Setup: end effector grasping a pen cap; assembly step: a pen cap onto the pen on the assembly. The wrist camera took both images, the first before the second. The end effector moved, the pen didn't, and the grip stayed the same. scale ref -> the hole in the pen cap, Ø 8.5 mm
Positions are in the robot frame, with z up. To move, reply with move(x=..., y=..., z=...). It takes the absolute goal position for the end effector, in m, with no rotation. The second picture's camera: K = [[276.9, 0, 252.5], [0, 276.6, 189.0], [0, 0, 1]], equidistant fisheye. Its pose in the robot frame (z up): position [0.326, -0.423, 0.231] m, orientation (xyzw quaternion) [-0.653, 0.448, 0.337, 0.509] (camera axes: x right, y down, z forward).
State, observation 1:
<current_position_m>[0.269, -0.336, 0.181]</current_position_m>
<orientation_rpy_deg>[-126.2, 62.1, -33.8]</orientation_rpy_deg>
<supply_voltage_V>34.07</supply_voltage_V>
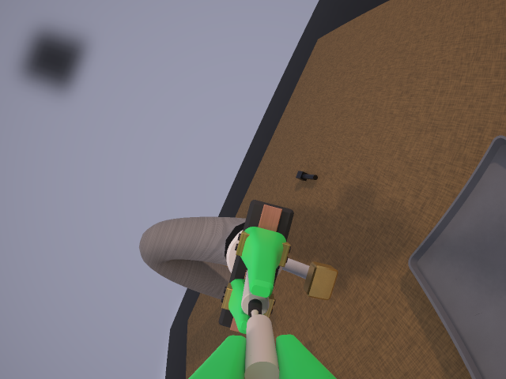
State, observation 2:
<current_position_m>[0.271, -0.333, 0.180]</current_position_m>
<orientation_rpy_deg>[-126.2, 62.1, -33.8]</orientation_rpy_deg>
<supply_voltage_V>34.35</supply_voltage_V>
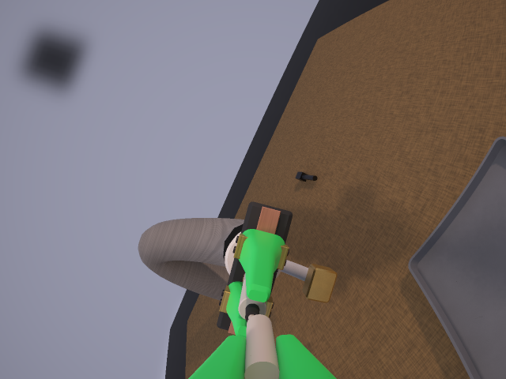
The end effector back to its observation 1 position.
move(x=0.269, y=-0.336, z=0.181)
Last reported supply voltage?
34.35 V
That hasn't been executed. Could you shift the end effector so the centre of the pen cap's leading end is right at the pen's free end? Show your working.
Now at [0.271, -0.333, 0.180]
Move by [-0.001, 0.001, 0.003]
x: 0.271 - 0.001 = 0.270
y: -0.333 + 0.001 = -0.332
z: 0.180 + 0.003 = 0.183
Answer: move(x=0.270, y=-0.332, z=0.183)
